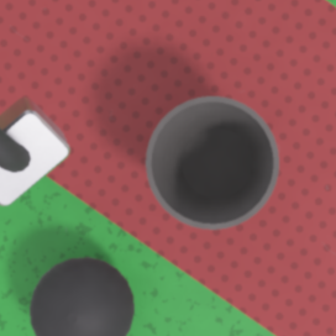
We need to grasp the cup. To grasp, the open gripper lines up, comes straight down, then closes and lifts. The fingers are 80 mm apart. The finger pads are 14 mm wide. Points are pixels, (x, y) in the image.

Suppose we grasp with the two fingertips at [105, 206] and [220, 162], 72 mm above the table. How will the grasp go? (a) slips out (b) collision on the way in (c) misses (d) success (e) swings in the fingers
d
